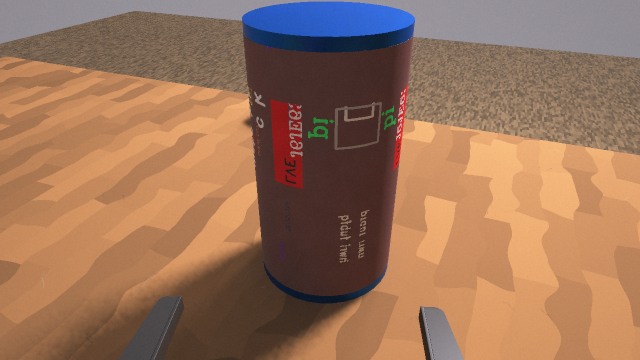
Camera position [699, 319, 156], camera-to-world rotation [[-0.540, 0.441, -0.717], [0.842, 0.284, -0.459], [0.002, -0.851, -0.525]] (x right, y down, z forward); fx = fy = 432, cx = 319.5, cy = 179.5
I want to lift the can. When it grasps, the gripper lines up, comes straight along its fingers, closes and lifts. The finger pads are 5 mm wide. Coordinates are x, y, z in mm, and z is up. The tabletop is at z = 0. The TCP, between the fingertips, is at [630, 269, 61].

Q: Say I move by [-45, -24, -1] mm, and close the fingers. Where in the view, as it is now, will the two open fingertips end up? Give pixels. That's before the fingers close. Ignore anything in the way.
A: [229, 202] and [403, 208]

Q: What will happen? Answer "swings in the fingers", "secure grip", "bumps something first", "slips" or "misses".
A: misses
